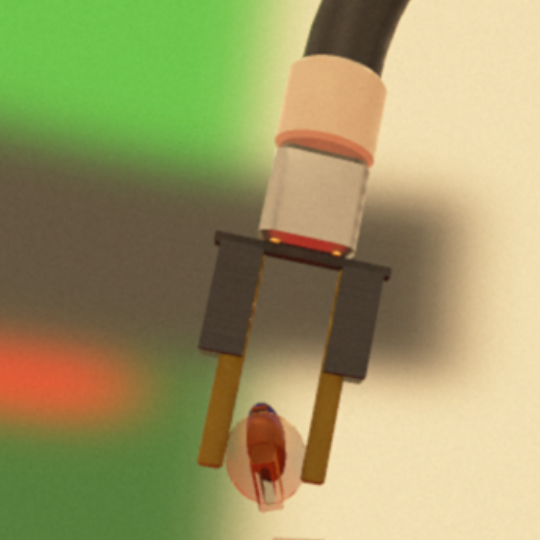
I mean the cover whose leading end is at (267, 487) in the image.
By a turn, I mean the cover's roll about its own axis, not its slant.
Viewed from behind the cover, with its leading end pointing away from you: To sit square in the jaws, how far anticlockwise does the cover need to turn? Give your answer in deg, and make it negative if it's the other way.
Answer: 19
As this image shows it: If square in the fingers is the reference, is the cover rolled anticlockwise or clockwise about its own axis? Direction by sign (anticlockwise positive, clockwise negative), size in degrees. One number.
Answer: 19
